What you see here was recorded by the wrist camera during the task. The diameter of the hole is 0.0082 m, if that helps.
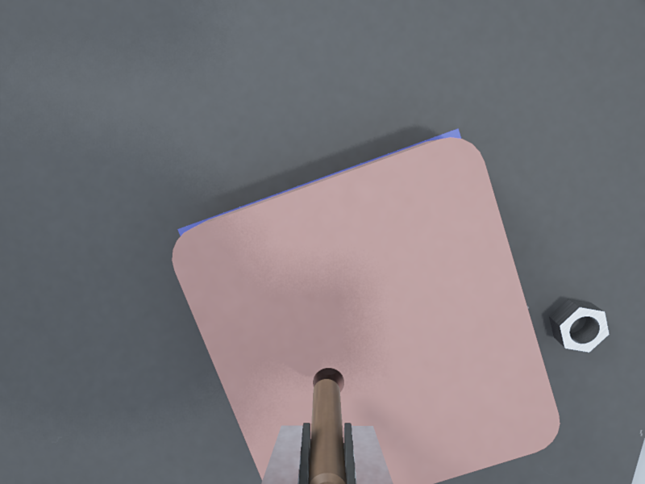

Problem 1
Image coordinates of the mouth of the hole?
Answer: [328, 382]

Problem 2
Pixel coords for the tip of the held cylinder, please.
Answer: [326, 390]

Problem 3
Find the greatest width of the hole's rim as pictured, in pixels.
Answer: 32

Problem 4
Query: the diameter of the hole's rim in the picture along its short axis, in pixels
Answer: 29

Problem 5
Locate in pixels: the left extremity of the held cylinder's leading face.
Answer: [317, 390]

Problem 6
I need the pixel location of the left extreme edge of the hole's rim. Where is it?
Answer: [312, 382]

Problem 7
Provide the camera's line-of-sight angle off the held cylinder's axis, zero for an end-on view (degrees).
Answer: 26.1

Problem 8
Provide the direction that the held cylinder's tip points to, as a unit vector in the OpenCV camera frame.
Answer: [0.01, -0.15, 0.99]

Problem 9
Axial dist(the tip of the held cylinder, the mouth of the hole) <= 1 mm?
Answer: No

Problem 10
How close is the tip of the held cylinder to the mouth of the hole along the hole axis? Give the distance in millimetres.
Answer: 9.2 mm

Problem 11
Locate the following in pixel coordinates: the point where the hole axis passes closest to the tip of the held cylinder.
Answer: [328, 400]

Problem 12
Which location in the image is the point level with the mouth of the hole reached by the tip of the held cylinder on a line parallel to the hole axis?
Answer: [326, 372]

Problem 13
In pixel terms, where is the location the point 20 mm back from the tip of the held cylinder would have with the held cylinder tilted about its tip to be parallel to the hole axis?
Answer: [326, 439]

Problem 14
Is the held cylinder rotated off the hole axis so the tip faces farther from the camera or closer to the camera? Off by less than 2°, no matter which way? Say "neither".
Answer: neither

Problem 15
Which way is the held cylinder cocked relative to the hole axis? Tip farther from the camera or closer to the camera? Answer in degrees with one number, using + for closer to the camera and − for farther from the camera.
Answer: -1.3

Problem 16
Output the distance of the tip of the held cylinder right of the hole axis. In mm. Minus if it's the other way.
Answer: -0.5

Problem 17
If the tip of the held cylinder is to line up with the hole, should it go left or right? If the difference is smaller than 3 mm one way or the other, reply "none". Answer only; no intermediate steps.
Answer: none

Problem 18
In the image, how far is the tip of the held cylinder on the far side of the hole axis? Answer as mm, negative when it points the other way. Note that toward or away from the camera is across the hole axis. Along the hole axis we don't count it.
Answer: -2.7

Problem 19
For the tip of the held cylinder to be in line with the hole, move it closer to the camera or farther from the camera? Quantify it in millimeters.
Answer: 2.7 mm farther
